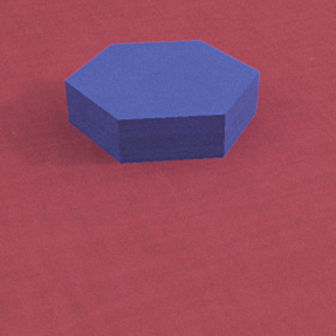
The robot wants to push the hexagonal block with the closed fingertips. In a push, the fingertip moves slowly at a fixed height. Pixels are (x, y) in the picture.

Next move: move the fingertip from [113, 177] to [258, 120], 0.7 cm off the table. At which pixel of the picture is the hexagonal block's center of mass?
[163, 96]

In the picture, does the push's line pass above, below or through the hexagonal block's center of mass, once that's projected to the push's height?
Below it

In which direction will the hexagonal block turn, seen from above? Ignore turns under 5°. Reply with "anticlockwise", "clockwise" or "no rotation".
anticlockwise
